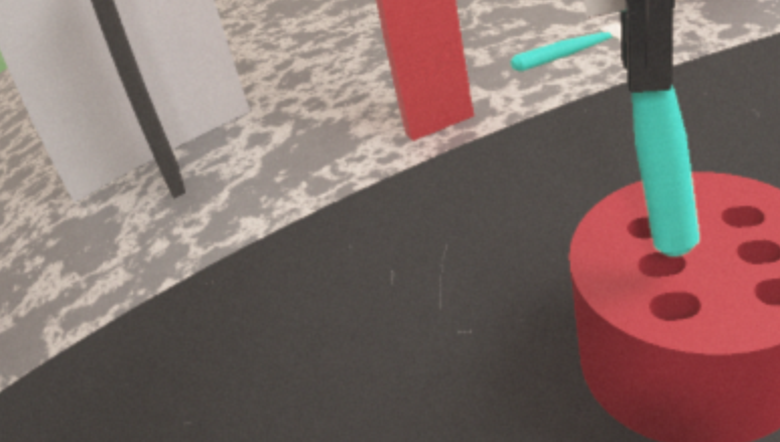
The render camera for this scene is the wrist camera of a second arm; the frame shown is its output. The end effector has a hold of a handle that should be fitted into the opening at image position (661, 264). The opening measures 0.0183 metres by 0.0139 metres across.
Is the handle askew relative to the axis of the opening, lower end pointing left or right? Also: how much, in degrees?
9° right
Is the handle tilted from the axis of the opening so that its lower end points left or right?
Right
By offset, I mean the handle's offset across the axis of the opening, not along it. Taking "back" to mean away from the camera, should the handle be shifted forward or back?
back
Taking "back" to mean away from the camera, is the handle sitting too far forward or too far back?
too far forward
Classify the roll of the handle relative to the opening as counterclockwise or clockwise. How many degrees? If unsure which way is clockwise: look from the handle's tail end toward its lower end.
3° clockwise
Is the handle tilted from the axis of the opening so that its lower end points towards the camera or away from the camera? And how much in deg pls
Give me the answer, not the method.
4° towards
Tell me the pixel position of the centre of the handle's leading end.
(677, 249)
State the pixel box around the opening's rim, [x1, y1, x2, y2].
[637, 251, 686, 277]
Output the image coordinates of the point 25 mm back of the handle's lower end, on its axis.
(668, 189)
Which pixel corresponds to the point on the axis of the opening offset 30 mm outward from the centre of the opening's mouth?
(662, 198)
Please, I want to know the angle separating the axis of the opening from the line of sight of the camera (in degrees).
49
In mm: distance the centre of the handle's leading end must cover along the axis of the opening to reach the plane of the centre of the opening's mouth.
12.4 mm
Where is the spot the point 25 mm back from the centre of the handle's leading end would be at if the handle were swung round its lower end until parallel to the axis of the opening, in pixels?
(679, 192)
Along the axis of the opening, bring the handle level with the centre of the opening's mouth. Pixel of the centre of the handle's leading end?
(676, 275)
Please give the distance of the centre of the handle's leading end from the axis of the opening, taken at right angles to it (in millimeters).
8.4
